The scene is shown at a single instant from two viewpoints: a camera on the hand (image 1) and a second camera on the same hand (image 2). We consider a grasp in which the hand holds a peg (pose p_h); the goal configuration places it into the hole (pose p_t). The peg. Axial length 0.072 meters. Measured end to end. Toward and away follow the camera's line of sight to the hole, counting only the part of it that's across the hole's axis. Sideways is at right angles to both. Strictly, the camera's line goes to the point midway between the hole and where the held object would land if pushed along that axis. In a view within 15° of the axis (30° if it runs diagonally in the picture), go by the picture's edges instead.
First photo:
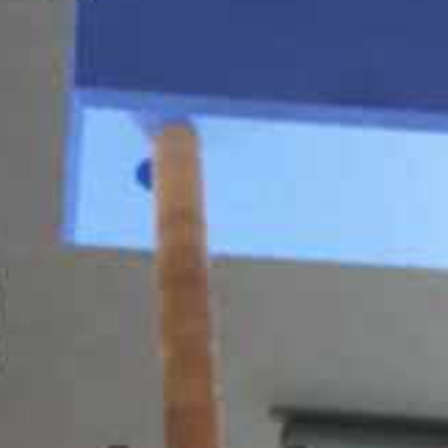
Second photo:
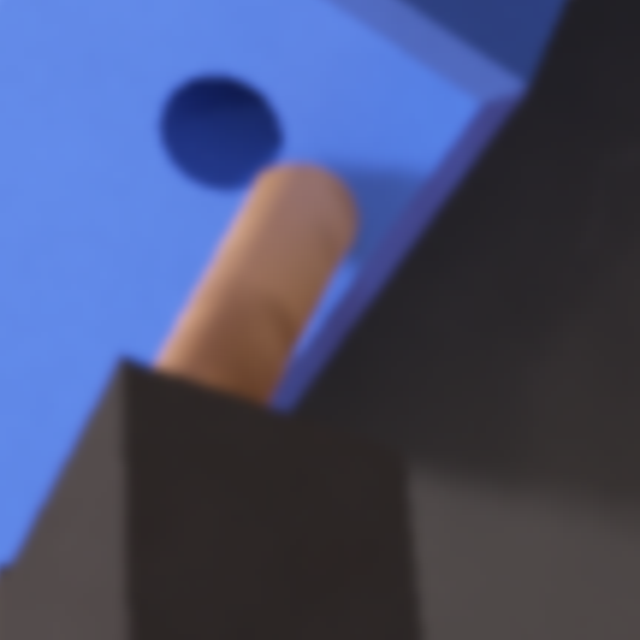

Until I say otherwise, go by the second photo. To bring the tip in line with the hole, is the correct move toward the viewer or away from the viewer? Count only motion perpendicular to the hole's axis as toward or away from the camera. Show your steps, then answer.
The second photo: tip at (304, 213), hole at (220, 133)
The first photo: tip at (176, 142), hole at (163, 174)
Let g be the gap along the axis, d the offset away from the second photo's camera, and s the offset to the right in the second photo
s ≈ 4.6 mm
In the second photo it looks 1.2 mm out along the axis: 0.48 g + 0.88 d - 0.02 s = 1.2
In the first photo it looks -2.9 mm out along the axis: 0.75 g - 0.03 d - 0.67 s = -2.9
Solving: g = 0.3 mm, d = 1.3 mm
Final answer: Toward

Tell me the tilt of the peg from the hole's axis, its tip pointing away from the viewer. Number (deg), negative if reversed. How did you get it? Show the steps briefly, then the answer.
If it were straight, the peg would be seen about 29° from end-on
It's seen about 32° from end-on
Its tail end leans 32 - 29 = 3° away from the viewer, so its tip points toward the viewer
Final answer: -3

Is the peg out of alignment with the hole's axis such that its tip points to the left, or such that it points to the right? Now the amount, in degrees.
Right, 1°

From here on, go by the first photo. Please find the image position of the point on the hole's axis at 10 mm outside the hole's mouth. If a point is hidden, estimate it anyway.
(161, 257)

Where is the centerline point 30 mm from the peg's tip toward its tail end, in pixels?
(191, 413)

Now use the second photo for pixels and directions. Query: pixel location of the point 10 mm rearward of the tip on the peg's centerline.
(240, 331)

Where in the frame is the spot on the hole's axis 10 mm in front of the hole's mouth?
(162, 240)

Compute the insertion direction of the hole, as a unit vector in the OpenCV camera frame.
[0.26, -0.57, 0.78]

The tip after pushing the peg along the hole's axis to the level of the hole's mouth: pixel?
(305, 210)

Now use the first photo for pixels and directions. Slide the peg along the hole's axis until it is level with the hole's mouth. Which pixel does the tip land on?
(176, 140)

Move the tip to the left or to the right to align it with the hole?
Left

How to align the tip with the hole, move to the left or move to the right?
Left

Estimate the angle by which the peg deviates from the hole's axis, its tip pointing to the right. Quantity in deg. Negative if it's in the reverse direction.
-3

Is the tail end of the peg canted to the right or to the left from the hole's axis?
Right
